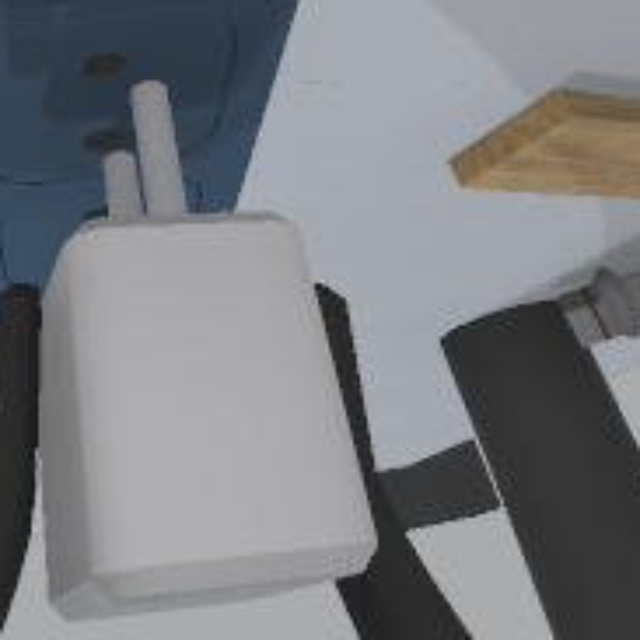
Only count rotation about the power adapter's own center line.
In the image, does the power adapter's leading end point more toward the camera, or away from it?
away
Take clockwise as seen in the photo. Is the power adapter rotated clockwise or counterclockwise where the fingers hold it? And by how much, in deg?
clockwise, 9.6°
